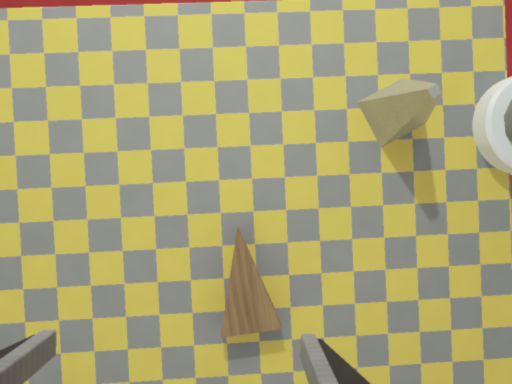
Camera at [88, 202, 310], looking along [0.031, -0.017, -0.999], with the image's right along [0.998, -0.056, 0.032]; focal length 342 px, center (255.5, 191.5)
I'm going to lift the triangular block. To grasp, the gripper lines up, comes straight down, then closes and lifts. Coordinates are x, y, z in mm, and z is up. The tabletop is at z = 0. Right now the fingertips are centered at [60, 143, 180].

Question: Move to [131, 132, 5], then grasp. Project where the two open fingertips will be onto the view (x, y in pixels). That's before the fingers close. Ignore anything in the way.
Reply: [246, 260] and [348, 262]

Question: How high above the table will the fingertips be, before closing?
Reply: 5 mm

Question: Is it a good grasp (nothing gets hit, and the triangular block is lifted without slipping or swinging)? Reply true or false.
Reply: false

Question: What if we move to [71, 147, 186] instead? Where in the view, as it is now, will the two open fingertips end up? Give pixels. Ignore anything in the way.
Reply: [77, 339] and [331, 343]

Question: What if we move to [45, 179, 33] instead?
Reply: [135, 216] and [250, 219]
